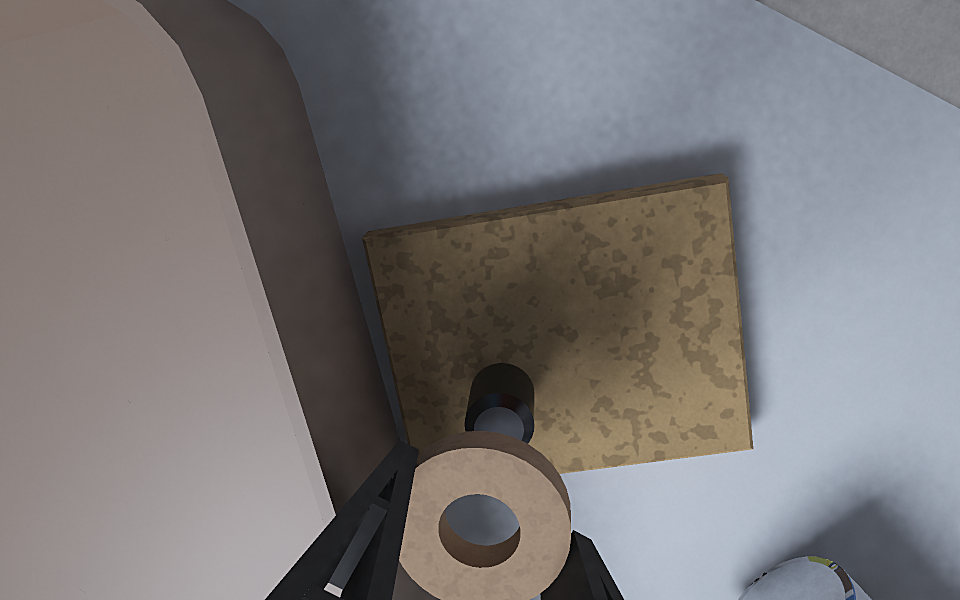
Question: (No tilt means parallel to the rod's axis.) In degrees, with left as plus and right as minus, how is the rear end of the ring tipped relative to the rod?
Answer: +3°

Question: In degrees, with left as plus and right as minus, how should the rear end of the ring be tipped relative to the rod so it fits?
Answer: -3°

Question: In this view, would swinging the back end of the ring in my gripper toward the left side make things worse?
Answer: Yes

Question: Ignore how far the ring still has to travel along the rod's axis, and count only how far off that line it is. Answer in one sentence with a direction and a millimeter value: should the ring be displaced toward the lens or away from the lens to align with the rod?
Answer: It should be displaced 11.7 mm toward the lens.

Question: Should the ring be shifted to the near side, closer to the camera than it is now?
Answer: Yes

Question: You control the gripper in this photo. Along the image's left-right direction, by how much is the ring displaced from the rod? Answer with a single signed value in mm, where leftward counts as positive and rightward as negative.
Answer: +1.4 mm
